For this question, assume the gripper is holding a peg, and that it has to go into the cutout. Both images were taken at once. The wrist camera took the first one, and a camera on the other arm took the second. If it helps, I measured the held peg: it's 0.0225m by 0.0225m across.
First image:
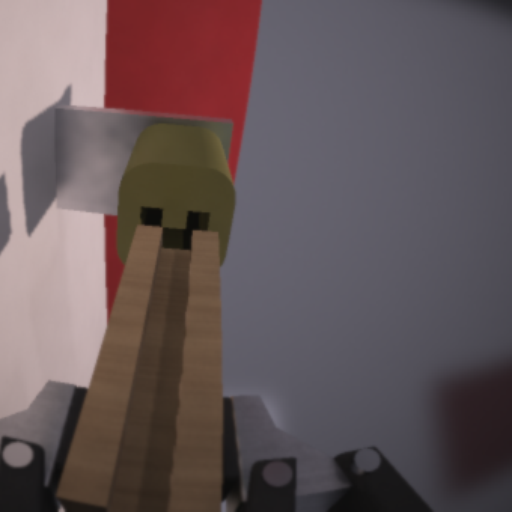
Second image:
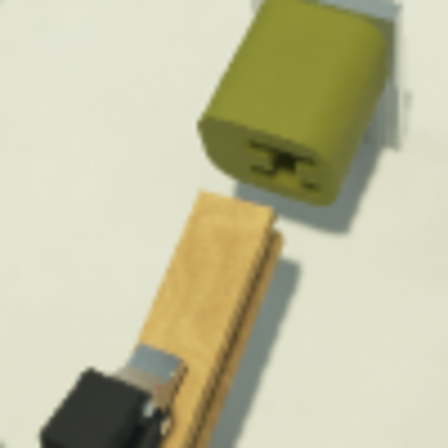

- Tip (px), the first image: [175, 260]
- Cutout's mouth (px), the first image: [172, 239]
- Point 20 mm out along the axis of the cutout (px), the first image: [170, 274]
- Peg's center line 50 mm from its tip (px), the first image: [155, 410]
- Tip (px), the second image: [243, 215]
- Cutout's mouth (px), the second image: [283, 168]
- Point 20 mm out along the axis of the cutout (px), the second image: [256, 225]
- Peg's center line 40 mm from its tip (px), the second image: [194, 340]
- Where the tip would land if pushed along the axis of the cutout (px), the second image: [268, 162]
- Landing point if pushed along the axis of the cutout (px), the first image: [176, 228]
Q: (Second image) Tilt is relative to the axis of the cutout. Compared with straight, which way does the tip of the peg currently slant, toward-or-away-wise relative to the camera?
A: Toward the camera
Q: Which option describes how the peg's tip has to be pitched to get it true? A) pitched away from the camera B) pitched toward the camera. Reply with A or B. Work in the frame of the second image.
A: A
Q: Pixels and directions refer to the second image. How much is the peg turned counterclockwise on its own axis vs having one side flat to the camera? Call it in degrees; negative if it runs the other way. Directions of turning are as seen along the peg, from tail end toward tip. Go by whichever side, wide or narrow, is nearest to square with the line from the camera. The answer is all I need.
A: 19.3
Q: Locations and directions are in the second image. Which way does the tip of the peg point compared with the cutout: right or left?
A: Left
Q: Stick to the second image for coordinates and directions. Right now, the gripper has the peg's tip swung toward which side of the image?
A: Left
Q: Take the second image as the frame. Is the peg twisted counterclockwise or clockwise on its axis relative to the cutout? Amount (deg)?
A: Counterclockwise, 1.4 degrees
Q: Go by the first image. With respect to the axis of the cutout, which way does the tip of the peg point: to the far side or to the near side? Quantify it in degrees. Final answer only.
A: Near side, 2.3 degrees
